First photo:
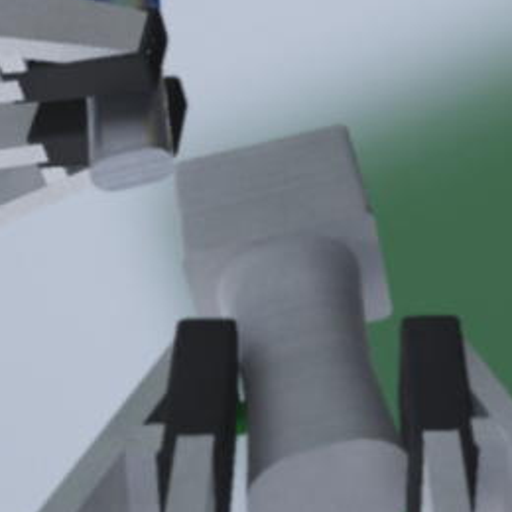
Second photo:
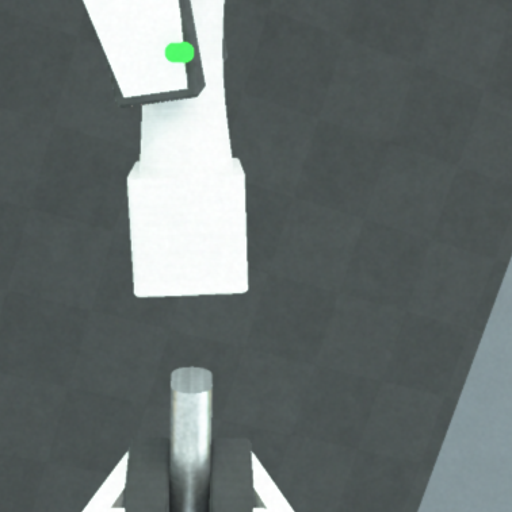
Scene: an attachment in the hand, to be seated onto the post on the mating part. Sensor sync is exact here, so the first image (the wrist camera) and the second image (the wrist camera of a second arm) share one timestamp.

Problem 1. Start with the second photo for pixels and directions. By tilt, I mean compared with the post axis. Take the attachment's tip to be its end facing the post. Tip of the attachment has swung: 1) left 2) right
2
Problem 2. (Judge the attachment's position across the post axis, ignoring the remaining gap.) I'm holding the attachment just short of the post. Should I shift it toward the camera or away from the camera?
I should shift it toward the camera.
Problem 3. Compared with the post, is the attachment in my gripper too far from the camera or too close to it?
It's too far from the camera.
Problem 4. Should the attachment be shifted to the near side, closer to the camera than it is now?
Yes
